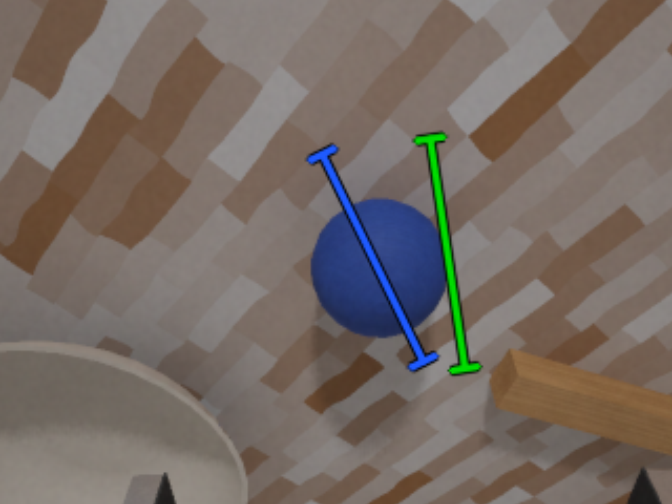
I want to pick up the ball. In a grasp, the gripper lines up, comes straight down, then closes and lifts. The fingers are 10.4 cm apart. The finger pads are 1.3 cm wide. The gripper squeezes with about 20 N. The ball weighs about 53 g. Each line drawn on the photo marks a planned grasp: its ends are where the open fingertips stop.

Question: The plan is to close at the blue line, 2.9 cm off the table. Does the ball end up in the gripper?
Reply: Yes.
